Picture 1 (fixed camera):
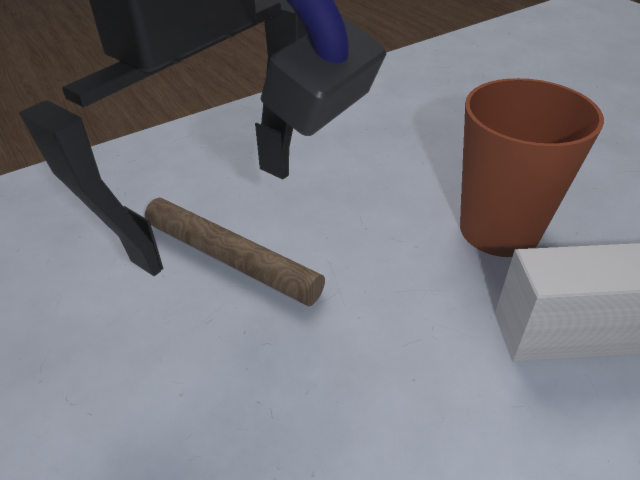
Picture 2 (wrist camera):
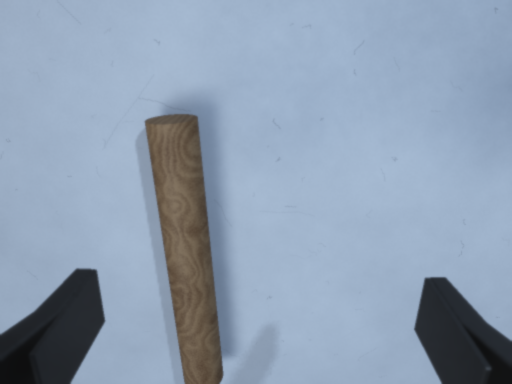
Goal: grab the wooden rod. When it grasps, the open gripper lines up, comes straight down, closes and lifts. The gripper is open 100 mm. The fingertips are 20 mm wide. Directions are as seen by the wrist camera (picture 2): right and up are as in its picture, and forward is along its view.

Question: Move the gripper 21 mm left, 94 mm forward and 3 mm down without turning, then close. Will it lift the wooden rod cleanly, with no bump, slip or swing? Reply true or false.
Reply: true

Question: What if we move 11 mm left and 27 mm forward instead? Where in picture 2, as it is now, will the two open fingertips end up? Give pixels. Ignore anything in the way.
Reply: (101, 277) and (360, 283)

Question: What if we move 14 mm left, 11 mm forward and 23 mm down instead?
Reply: (73, 353) and (364, 361)

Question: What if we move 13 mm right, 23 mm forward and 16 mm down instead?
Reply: (161, 322) and (428, 329)

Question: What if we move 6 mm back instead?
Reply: (93, 301) and (427, 309)

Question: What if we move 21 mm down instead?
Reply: (101, 362) and (418, 370)

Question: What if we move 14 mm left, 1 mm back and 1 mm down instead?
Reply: (56, 298) and (374, 306)
